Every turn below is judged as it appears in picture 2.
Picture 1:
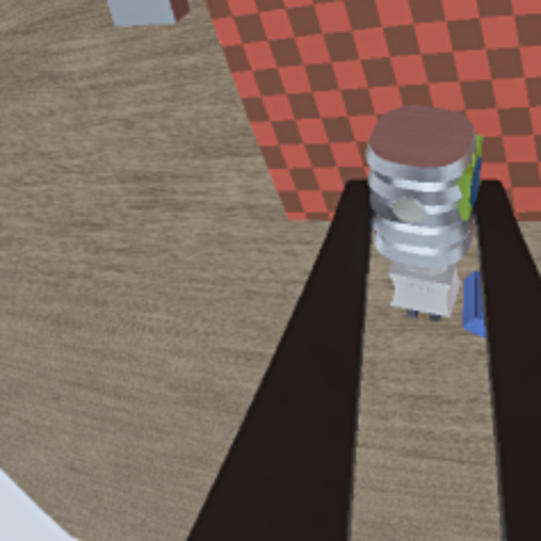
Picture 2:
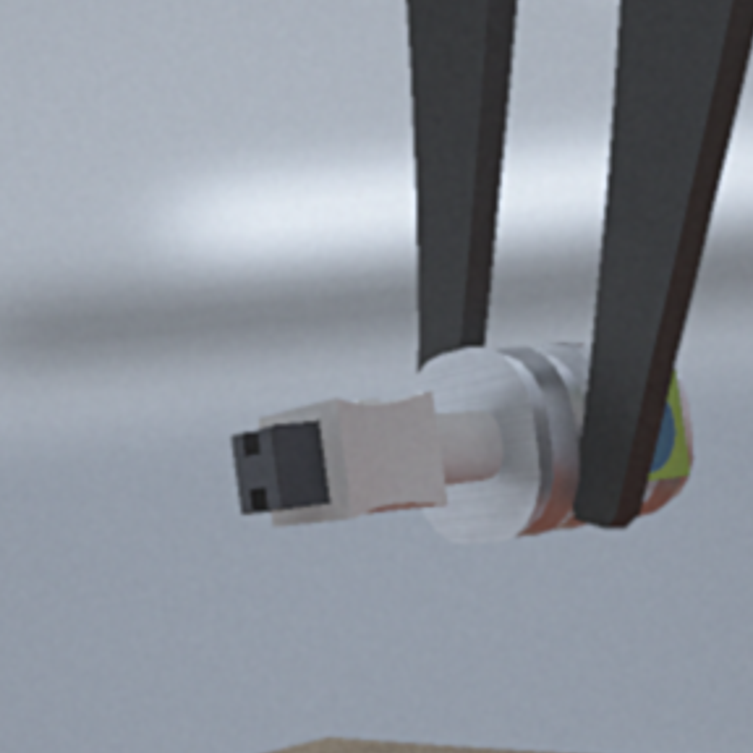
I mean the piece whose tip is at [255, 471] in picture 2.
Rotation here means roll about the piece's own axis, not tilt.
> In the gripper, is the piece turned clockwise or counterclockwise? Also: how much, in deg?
Counterclockwise, 15°
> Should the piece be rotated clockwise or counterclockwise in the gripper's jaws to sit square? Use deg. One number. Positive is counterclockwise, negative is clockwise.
-15
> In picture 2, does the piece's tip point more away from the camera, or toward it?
Toward
